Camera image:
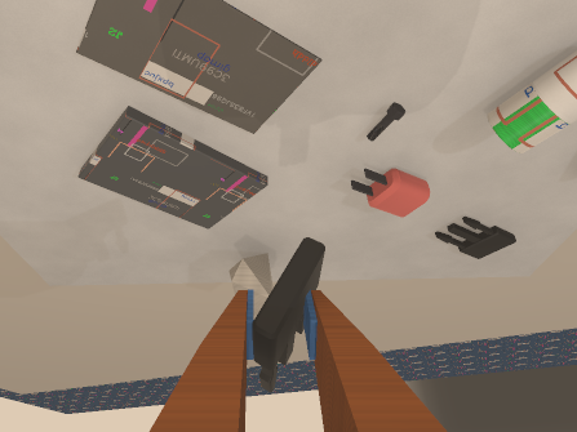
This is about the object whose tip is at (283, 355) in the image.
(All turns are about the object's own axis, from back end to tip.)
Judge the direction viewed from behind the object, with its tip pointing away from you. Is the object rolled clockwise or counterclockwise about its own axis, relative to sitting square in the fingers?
clockwise

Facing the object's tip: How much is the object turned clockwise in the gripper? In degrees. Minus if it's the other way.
-30

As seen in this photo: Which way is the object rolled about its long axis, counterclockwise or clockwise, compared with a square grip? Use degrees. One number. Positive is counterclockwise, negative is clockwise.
-30

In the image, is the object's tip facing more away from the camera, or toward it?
away
